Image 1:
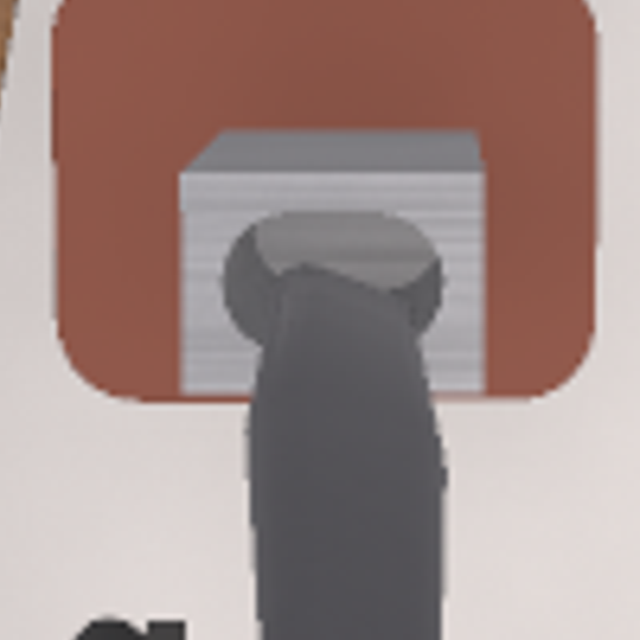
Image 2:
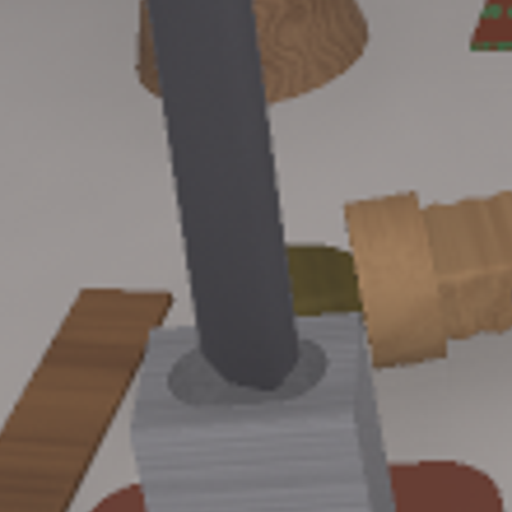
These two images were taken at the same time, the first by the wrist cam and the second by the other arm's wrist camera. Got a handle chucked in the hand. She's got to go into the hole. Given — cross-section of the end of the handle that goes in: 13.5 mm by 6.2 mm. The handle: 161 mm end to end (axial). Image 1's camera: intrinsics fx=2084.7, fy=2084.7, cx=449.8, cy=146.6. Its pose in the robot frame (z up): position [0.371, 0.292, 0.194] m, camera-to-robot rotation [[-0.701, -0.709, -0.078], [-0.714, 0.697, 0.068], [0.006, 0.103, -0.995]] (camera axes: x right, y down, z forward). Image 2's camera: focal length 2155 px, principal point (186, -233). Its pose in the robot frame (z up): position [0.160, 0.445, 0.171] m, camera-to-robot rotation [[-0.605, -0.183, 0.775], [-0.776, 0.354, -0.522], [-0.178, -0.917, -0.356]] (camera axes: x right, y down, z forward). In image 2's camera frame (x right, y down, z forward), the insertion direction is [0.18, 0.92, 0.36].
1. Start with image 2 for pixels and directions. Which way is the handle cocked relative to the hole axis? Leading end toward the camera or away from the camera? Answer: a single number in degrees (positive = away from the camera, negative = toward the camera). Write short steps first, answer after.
If it were straight, the handle would be seen about 53° from end-on
It's seen about 54° from end-on
Its back end leans 54 - 53 = 1° away from the camera, so its leading end points toward the camera
So: -1

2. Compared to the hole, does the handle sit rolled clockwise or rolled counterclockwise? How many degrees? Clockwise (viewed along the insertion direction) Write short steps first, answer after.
Across its leading end, its midline runs from (225, 372) to (281, 384)
Matched to the hole, that would run from (221, 379) to (284, 377)
So it's rolled about 21° clockwise
So: clockwise, 21°

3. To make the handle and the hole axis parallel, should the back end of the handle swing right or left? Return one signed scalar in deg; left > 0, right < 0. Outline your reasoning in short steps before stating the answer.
Leading end at (253, 378)
50 mm back along its center line: (203, 29)
If it were straight, that would be at (182, 34)
The difference has a component of 21.4 px right
At about 8.41 px/mm, that's 21.4 / 8.41 = 2.5 mm
Its back end leans asin(2.5 / 50) = 3° that way, so its leading end points left
So: +3

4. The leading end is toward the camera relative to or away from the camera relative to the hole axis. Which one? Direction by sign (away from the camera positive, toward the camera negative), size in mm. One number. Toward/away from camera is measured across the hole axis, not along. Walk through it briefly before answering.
Leading end at (253, 378), hole at (247, 371)
Gap along the axis ≈ 0.3 mm
Pushed straight in, it lands at (253, 380)
Its miss has a component of 10.4 px toward the camera
Scale that way ≈ 4.86 px/mm
Offset = 10.4 / 4.86 = 2.1 mm
So: -2.1
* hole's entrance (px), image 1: (332, 282)
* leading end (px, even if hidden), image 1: (343, 304)
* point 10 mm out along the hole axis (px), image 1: (327, 301)
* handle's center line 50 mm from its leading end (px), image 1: (345, 417)
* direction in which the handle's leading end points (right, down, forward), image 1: [-0.05, -0.08, 1.00]
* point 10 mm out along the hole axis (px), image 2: (234, 306)
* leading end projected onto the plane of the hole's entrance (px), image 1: (343, 303)
